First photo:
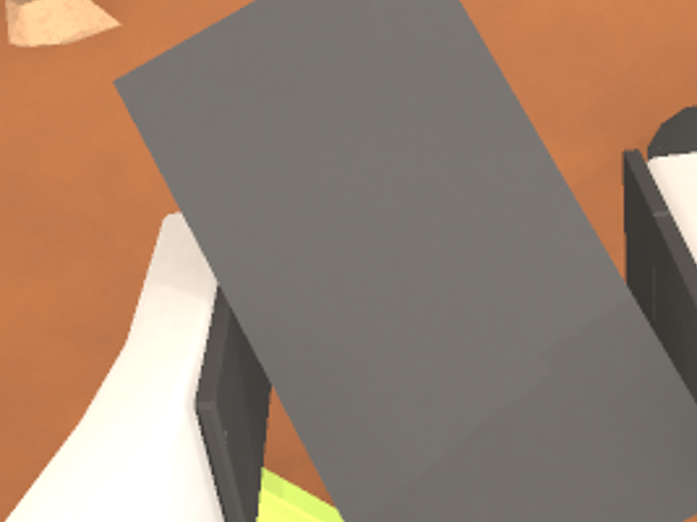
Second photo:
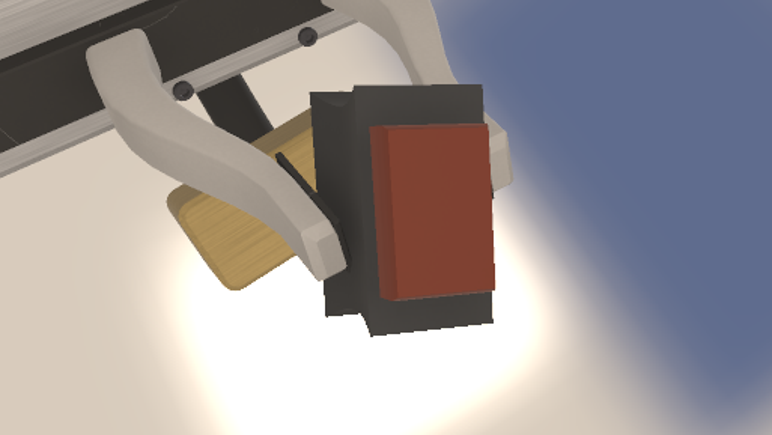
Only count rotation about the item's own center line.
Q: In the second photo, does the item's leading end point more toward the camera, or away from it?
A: Toward
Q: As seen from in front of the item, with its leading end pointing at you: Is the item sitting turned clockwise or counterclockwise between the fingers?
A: Clockwise
